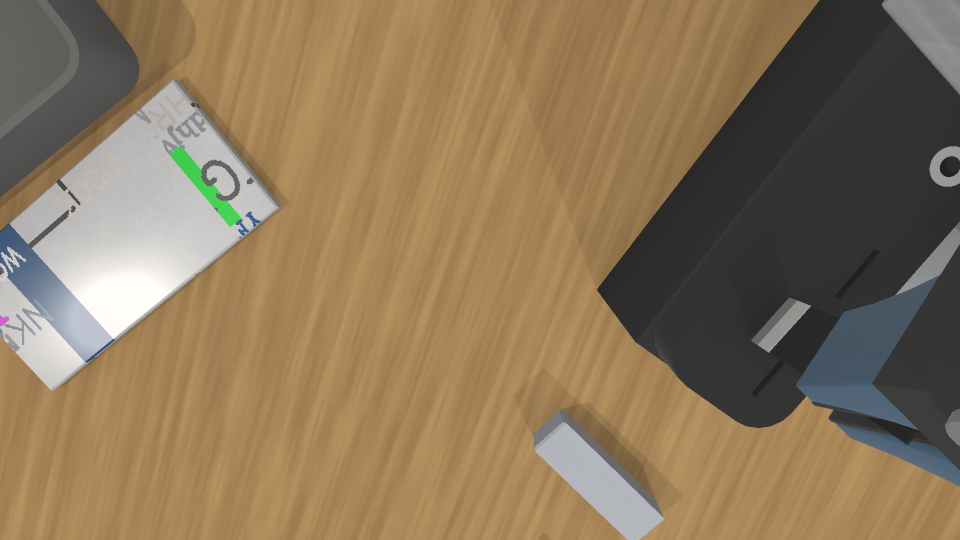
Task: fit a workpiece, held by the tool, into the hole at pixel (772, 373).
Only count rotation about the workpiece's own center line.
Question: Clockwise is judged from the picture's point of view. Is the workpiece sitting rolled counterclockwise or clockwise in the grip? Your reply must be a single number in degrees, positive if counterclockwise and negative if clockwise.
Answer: 5
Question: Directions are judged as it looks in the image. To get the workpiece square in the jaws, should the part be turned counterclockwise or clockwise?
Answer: Clockwise
